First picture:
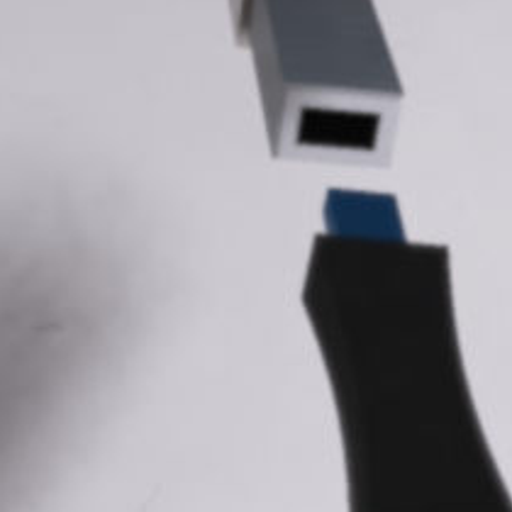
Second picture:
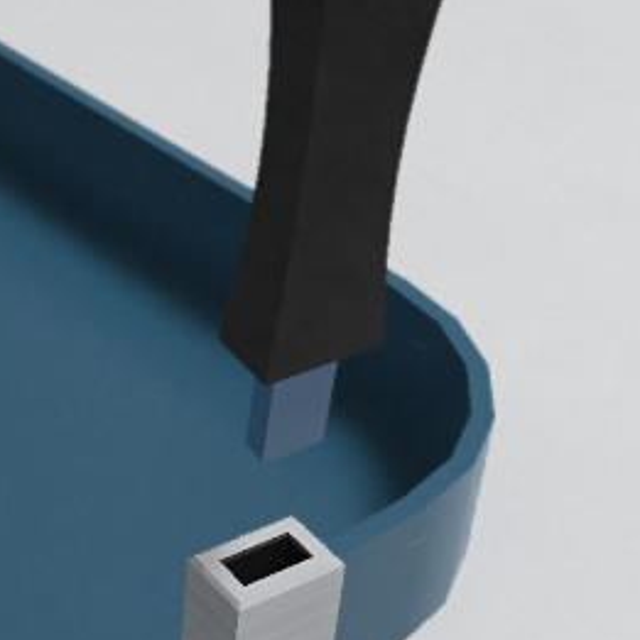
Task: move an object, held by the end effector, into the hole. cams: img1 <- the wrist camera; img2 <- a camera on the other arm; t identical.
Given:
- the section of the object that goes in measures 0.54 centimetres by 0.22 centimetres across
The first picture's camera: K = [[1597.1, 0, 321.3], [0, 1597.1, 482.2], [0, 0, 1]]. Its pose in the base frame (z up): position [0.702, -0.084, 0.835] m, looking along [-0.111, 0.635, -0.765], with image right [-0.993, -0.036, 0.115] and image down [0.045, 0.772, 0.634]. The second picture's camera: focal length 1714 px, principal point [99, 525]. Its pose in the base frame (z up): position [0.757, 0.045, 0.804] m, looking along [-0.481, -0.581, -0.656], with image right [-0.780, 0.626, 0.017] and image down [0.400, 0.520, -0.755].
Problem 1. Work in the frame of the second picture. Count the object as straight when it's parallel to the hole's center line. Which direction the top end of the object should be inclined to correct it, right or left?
It should be inclined to the left.

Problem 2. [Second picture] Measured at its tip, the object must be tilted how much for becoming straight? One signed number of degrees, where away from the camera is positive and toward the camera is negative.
-3°
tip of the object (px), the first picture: [358, 201]
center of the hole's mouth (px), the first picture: [338, 129]
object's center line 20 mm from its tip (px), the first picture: [394, 363]
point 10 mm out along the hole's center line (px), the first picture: [354, 188]
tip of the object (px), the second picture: [284, 443]
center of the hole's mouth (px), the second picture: [266, 558]
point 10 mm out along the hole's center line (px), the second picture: [277, 458]
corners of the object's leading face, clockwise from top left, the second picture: [245, 446], [305, 424], [322, 441], [261, 463]
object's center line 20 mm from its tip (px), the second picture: [321, 212]
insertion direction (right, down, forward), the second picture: [-0.02, 0.75, 0.66]
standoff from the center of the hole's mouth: 1.15 cm
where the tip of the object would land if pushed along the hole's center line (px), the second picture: [270, 559]
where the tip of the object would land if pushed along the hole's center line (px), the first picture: [340, 132]
